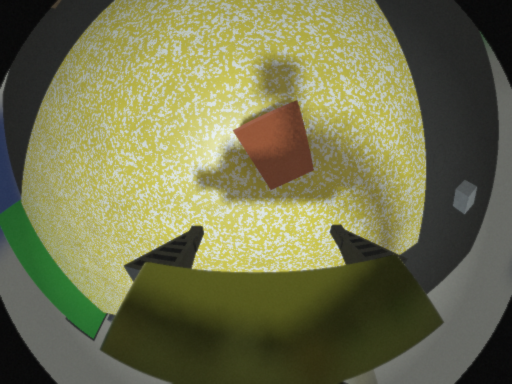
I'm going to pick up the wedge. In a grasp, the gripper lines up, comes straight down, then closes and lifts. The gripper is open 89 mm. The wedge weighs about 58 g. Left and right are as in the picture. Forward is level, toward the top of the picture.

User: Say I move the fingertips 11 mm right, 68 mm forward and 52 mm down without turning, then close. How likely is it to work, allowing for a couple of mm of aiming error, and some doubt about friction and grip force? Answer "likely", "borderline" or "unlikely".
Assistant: borderline

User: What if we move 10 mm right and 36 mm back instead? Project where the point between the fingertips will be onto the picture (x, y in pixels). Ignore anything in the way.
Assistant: [279, 266]

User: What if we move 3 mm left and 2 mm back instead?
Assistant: [264, 233]
